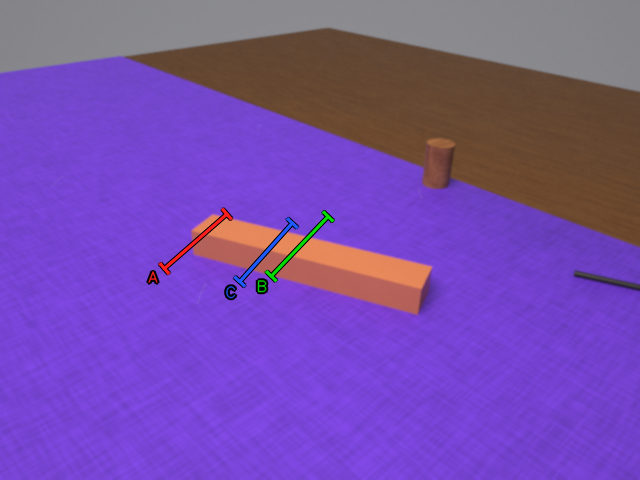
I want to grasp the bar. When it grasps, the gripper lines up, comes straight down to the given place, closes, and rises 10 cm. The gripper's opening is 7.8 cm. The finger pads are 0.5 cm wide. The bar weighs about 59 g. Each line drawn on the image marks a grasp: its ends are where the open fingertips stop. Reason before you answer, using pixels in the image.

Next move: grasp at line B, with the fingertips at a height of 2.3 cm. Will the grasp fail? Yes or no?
Open fingertips: (271, 276) and (328, 216)
Way in: clear.
Between the pads: nothing. They close 0.5 cm short of it.
Answer: Yes
